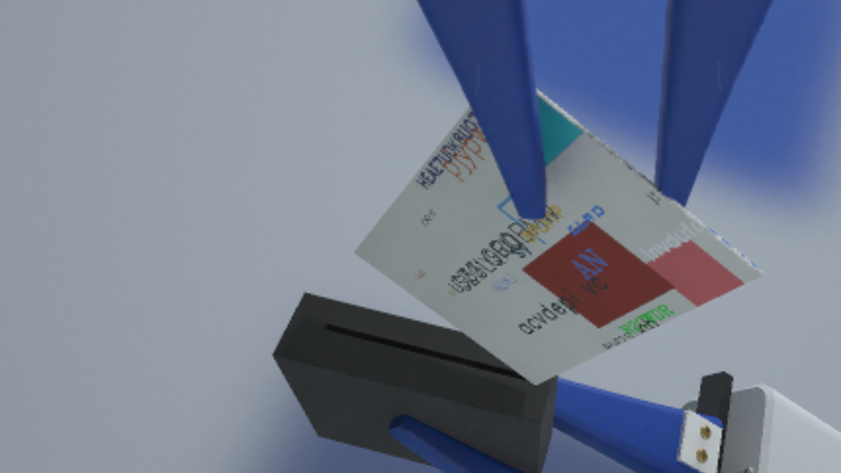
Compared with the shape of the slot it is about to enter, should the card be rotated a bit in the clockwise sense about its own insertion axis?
No
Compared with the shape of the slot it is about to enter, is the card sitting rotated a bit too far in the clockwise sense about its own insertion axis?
Yes
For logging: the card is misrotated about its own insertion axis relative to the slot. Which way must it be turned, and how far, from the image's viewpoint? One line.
counterclockwise 12 degrees
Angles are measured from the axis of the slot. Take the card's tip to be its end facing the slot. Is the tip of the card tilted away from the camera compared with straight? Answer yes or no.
yes
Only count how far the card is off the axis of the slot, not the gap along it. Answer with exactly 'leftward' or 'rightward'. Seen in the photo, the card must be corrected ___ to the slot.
leftward
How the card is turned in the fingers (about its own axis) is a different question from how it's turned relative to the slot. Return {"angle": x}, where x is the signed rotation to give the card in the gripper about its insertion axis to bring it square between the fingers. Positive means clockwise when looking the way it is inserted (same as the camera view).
{"angle": -29}
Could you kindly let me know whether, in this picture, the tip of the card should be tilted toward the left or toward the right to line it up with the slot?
The tip should be tilted toward the right.
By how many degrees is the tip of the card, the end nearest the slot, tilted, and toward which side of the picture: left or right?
22° to the left
